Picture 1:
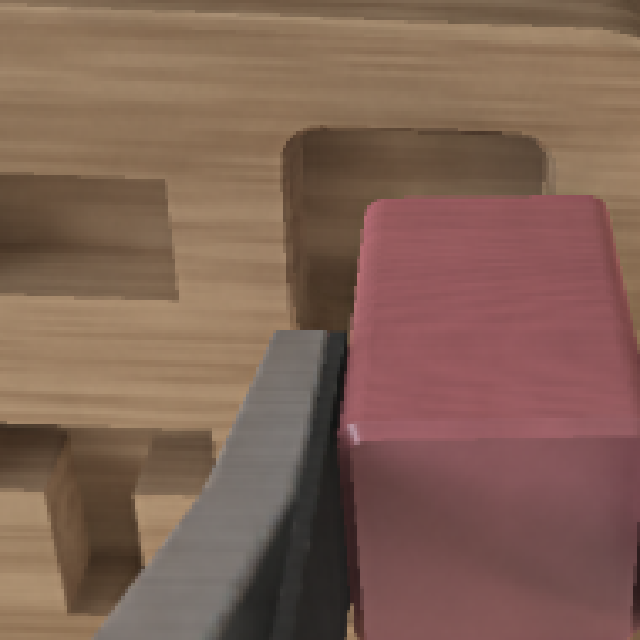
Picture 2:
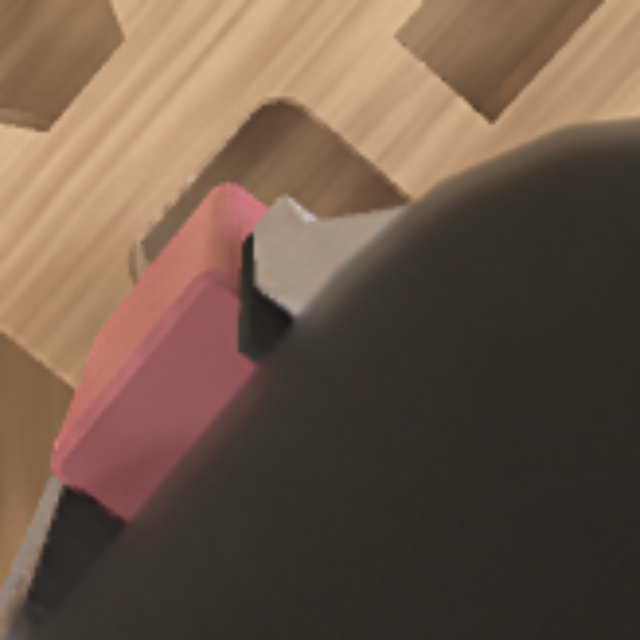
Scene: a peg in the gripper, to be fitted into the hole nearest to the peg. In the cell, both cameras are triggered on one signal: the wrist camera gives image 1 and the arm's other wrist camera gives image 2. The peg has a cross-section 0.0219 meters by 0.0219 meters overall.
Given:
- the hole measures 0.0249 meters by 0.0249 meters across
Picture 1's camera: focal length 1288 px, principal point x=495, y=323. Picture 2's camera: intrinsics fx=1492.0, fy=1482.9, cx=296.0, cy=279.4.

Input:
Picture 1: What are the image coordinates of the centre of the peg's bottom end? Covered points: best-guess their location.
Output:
x=487, y=296
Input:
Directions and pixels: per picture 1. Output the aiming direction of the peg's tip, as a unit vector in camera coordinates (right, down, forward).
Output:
[-0.03, -0.55, 0.84]
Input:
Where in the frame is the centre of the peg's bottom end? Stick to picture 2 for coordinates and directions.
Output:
x=243, y=322
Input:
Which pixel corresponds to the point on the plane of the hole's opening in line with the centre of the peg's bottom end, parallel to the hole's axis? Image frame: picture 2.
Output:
x=244, y=302
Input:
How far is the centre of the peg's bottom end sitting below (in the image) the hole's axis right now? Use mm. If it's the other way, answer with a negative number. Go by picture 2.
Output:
5.1
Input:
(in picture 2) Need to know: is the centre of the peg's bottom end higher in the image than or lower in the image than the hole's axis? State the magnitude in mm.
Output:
5.1 mm lower
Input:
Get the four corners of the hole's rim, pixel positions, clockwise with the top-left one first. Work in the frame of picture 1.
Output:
x=285, y=130, x=553, y=140, x=537, y=358, x=296, y=350
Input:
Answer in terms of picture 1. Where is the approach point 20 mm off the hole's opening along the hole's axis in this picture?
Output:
x=406, y=368
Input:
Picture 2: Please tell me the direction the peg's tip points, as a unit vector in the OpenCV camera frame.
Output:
[-0.01, -0.27, 0.96]
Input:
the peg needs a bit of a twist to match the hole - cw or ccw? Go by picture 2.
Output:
cw
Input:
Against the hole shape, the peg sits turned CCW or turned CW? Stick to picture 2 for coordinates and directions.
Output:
CCW
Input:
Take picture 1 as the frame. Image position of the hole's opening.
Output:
x=418, y=250
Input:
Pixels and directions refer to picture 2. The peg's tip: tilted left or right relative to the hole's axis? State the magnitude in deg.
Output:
1 deg right
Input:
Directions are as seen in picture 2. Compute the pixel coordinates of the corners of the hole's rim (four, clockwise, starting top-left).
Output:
x=275, y=87, x=455, y=242, x=299, y=413, x=119, y=267
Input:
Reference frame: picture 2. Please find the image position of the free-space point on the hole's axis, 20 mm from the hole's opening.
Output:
x=291, y=304
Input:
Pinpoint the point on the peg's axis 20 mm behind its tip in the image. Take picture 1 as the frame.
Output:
x=492, y=427
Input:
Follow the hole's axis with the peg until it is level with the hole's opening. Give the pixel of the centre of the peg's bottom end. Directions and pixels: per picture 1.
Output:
x=487, y=253
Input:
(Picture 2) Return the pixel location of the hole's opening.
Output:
x=287, y=255
